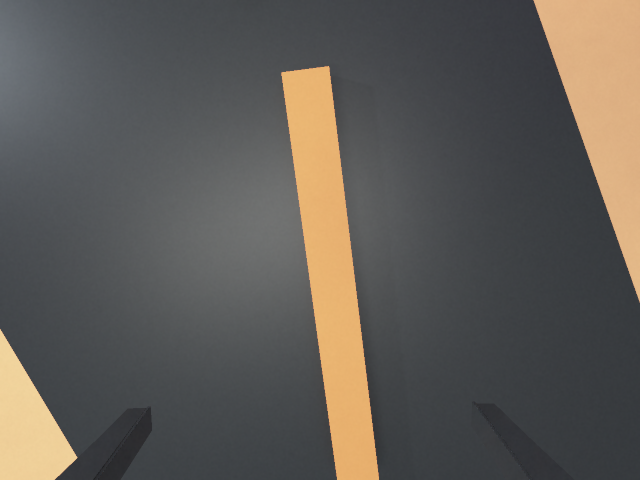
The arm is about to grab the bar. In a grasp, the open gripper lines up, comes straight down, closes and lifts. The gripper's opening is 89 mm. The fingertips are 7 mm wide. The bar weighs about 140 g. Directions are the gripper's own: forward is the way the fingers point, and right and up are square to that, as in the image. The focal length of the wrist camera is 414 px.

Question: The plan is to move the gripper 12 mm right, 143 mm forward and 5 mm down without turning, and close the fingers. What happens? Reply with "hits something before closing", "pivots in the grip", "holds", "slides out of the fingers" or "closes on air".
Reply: closes on air

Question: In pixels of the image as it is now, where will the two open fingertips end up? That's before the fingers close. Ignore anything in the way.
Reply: (259, 294) and (402, 293)

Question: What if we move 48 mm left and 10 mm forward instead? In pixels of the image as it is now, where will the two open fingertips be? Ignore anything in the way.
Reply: (2, 400) and (301, 396)

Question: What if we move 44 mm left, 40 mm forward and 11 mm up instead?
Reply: (70, 329) and (313, 327)

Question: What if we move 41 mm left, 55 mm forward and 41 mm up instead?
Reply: (92, 241) and (320, 240)

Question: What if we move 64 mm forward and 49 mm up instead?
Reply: (203, 219) and (418, 218)

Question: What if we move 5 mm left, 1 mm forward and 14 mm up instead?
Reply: (132, 368) and (456, 364)
